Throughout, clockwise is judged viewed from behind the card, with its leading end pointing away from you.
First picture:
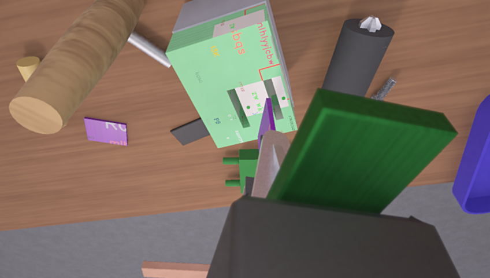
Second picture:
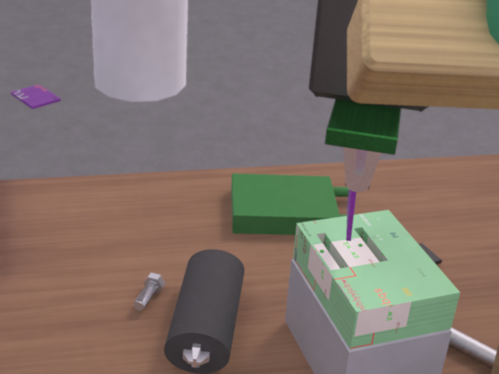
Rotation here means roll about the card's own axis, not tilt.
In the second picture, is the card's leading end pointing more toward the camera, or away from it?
away
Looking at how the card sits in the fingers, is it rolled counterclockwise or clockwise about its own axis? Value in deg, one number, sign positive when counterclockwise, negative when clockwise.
5
